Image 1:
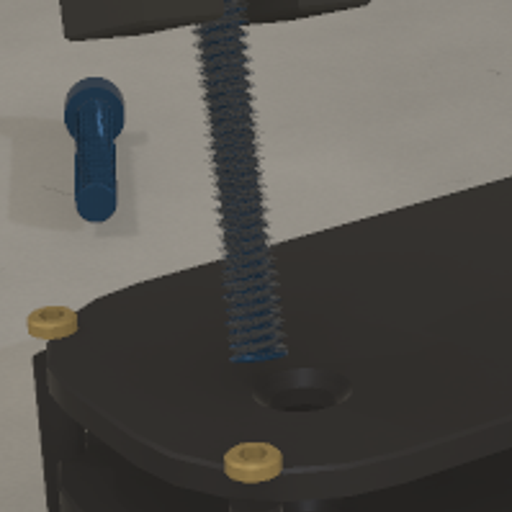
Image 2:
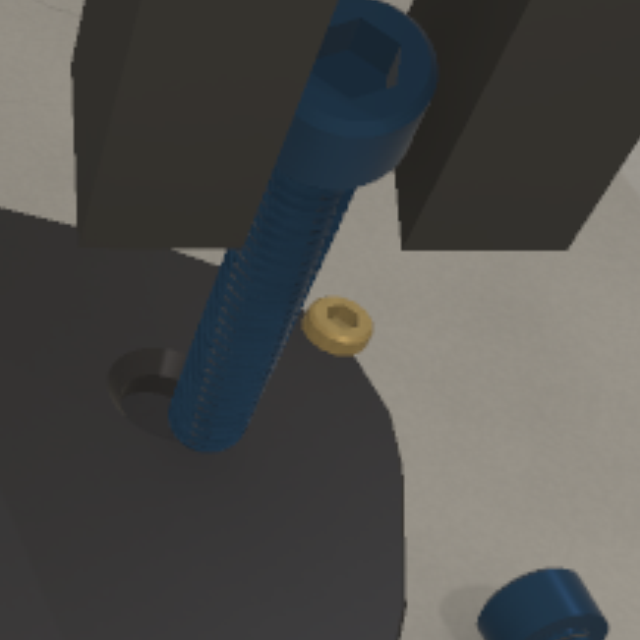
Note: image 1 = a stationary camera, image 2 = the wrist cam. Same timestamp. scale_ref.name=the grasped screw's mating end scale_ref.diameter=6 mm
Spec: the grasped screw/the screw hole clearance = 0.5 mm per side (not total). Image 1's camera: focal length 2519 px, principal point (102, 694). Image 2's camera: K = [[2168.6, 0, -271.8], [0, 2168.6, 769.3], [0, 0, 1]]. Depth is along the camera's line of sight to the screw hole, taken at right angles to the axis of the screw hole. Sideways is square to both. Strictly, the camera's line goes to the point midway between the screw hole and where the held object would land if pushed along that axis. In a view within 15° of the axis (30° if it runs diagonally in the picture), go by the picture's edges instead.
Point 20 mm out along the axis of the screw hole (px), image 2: (266, 182)
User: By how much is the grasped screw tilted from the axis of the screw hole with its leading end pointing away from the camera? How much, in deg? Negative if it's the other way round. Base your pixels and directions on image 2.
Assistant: 20
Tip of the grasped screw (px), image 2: (206, 418)
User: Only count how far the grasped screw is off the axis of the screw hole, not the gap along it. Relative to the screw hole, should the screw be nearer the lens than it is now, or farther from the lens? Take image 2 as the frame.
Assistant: Farther
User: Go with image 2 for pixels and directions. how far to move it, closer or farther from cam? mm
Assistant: farther, 3.7 mm
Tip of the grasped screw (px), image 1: (259, 359)
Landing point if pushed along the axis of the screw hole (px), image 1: (260, 380)
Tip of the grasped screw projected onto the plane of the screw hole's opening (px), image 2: (196, 440)
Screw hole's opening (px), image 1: (302, 389)
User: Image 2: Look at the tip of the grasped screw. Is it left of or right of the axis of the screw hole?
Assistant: Right
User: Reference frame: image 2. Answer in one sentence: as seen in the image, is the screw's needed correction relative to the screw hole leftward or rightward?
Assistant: Its needed correction is leftward.
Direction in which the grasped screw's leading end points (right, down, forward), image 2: [0.02, 0.31, 0.95]
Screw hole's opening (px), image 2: (171, 394)
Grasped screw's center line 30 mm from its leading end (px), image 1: (222, 48)
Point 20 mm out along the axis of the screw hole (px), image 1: (294, 195)
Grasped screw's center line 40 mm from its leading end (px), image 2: (345, 82)
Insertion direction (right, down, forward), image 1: [0.08, 0.85, 0.53]
